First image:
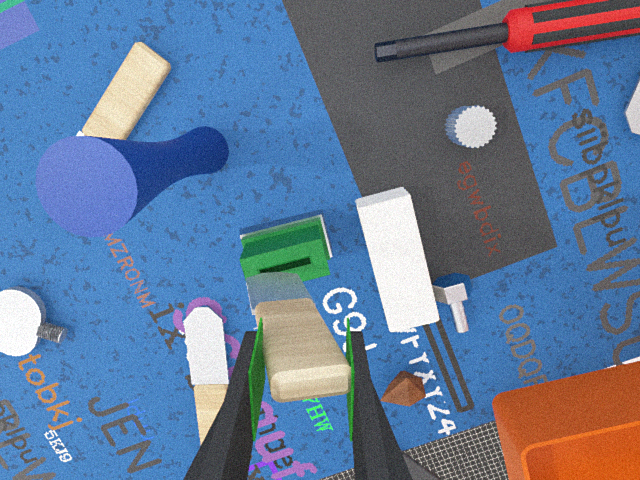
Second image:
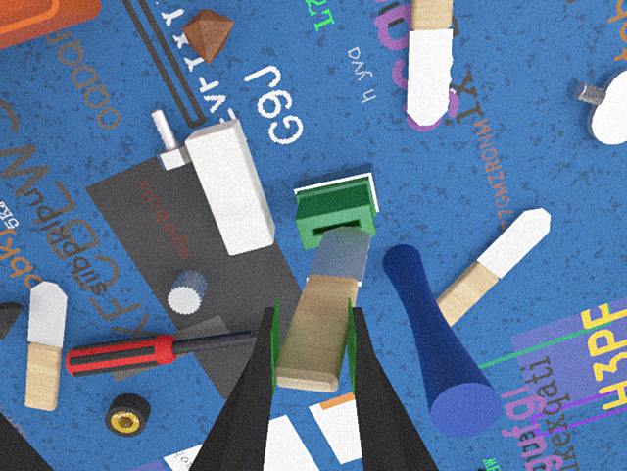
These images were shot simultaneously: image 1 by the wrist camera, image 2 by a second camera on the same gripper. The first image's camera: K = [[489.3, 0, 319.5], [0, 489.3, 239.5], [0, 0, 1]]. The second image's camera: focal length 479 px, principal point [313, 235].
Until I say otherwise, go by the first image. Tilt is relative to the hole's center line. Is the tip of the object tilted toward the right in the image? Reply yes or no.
no

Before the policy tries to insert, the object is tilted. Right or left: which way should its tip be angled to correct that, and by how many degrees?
Right, 8 degrees

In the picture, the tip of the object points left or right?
left

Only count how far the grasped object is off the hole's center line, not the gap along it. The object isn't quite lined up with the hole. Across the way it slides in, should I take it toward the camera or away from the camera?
toward

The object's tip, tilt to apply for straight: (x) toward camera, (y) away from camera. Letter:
x

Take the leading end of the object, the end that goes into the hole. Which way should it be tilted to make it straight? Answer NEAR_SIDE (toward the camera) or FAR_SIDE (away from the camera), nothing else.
NEAR_SIDE

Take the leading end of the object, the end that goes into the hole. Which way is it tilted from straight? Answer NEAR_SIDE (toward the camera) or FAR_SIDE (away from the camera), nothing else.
FAR_SIDE

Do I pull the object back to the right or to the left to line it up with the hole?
right

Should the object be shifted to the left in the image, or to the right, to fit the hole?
It should be shifted to the right.

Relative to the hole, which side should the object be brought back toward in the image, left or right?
Right

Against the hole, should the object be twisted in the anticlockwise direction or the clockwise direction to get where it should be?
anticlockwise

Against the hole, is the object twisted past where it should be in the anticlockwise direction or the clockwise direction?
clockwise
